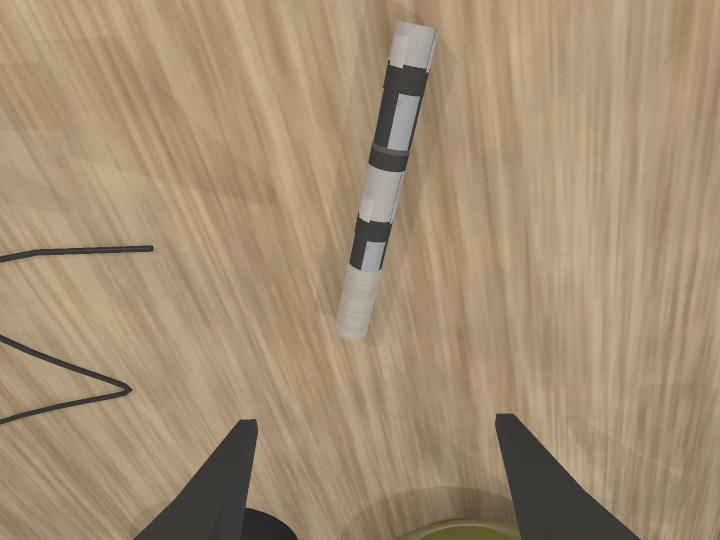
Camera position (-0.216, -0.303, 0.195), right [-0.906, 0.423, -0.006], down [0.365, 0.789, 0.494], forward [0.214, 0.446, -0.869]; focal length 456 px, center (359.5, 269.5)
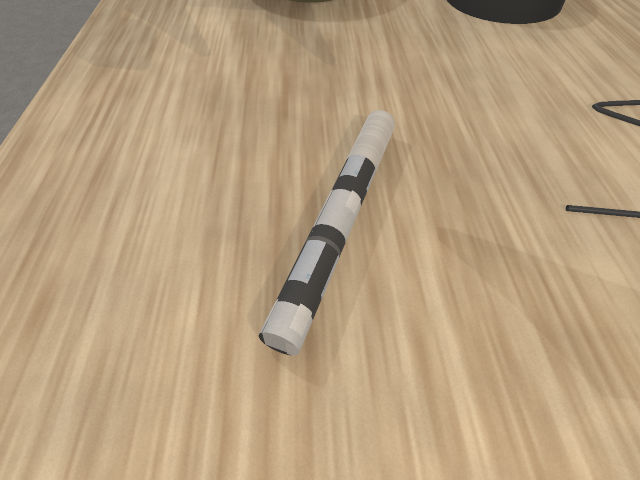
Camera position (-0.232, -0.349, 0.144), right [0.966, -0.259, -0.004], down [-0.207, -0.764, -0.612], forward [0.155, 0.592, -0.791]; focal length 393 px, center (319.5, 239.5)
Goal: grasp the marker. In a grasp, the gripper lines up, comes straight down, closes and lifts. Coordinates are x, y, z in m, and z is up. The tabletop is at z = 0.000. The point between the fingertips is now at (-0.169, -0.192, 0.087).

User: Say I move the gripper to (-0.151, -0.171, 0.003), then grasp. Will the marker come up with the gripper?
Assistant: No

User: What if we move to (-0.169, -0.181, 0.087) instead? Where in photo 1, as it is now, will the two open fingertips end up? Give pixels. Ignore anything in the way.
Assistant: (274, 444) and (505, 440)

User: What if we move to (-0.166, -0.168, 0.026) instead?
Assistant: (304, 356) and (472, 352)
